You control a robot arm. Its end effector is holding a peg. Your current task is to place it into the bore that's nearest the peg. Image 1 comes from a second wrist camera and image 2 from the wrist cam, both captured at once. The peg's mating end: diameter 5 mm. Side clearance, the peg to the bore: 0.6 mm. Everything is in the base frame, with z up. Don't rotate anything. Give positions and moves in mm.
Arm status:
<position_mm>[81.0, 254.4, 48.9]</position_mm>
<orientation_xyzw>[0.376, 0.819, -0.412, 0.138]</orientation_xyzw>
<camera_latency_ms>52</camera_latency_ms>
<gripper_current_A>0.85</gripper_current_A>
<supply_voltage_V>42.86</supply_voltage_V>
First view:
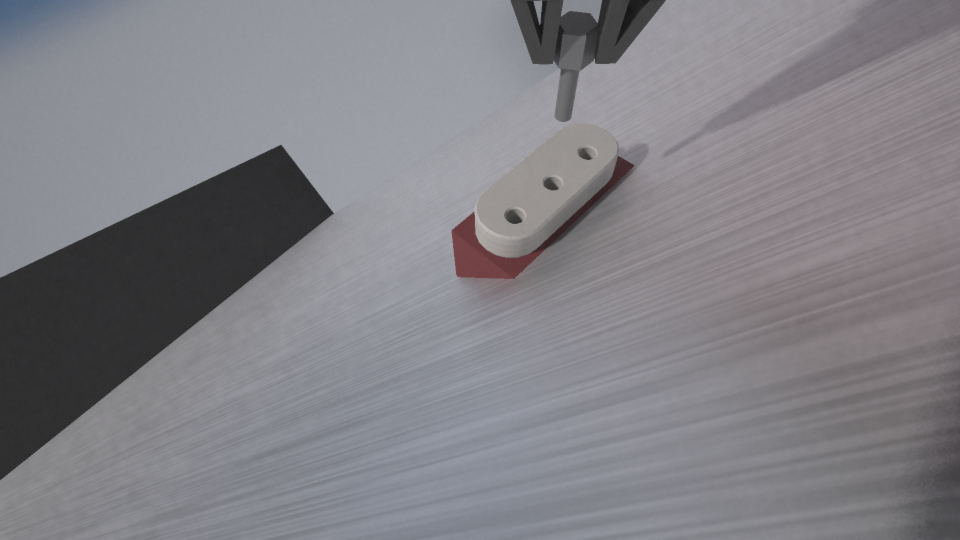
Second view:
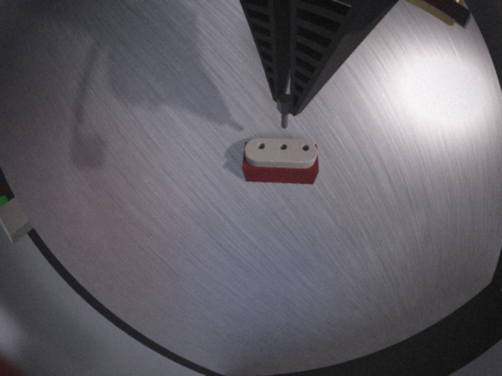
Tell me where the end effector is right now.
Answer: [81.0, 254.4, 48.9]
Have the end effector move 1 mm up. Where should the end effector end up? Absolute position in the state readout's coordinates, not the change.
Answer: [81.0, 254.4, 49.9]
